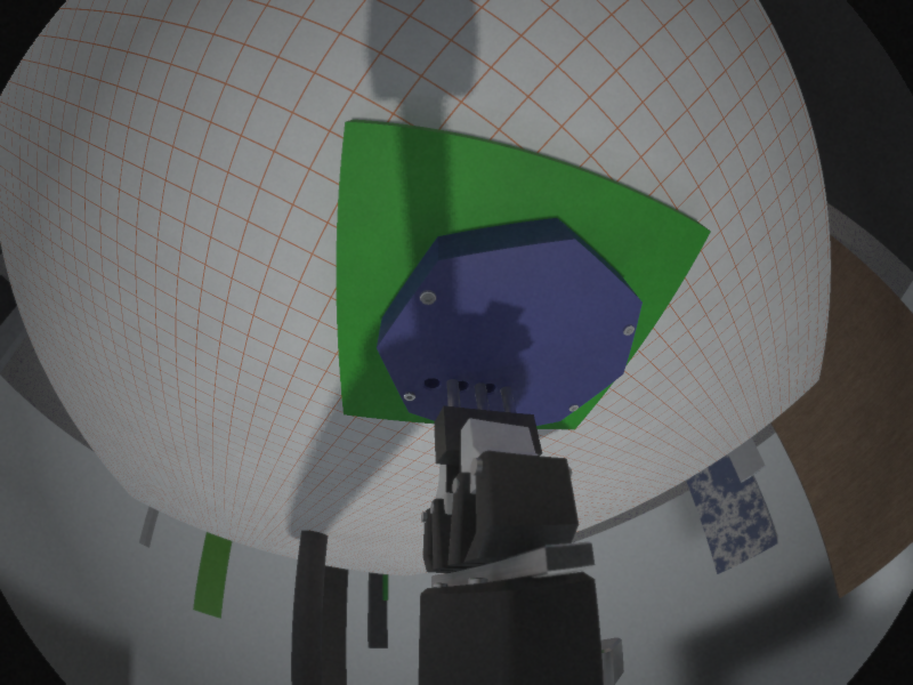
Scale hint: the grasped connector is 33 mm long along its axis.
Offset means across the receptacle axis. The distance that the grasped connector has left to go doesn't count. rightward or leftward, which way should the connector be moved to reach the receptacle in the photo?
leftward
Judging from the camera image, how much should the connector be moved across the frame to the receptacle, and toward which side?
8.0 mm toward the left
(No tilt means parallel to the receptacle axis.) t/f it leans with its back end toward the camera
false
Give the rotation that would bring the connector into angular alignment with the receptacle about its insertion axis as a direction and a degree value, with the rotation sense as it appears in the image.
anticlockwise 6.0 deg
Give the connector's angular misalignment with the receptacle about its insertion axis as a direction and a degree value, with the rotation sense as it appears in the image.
clockwise 6.0 deg
